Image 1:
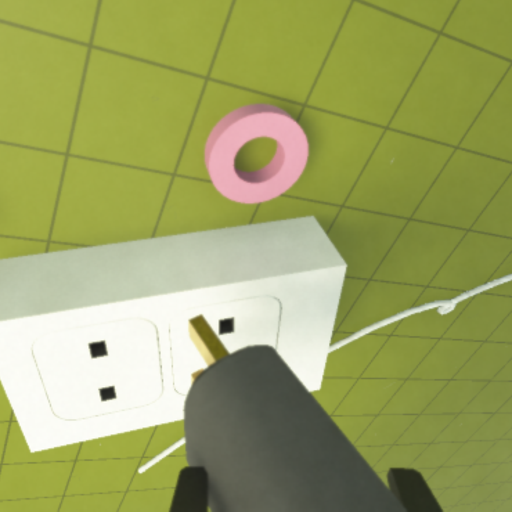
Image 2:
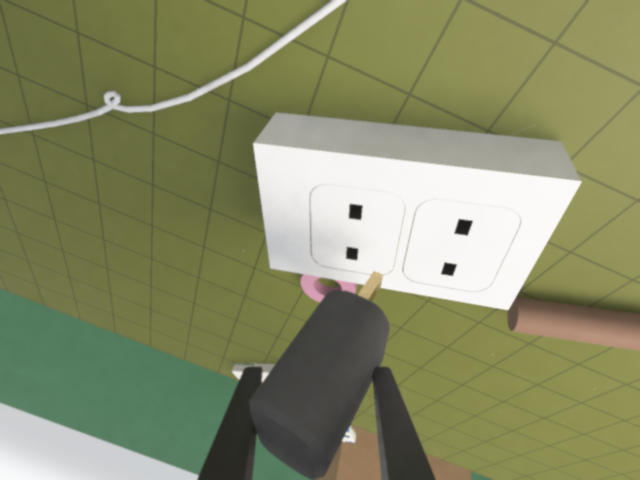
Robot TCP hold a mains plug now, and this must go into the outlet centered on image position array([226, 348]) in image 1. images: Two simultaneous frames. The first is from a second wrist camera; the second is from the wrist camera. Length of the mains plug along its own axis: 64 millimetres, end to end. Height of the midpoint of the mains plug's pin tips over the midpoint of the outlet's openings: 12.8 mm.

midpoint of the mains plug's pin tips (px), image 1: (195, 351)
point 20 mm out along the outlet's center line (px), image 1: (242, 408)
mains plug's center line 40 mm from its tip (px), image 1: (287, 497)
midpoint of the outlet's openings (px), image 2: (353, 233)
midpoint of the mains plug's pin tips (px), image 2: (375, 295)
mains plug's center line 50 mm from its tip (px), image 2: (309, 405)
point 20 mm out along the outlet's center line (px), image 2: (344, 270)
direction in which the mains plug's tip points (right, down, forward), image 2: [0.51, -0.60, 0.62]
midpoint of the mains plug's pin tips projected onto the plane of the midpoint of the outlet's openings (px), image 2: (379, 272)
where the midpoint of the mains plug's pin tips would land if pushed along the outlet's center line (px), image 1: (187, 314)
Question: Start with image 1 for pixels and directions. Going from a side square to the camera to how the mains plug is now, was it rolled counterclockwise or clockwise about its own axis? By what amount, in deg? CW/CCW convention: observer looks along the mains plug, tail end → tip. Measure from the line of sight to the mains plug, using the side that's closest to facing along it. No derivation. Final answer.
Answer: clockwise, 18.3°
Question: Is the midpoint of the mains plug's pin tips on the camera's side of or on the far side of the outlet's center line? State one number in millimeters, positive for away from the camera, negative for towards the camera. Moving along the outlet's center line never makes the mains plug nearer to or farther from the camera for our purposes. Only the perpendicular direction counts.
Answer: -20.8
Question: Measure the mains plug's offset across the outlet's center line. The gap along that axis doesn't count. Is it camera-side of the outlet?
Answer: Yes.
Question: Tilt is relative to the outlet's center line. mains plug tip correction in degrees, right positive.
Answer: 17.3
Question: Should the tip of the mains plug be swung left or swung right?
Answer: It should be swung right.
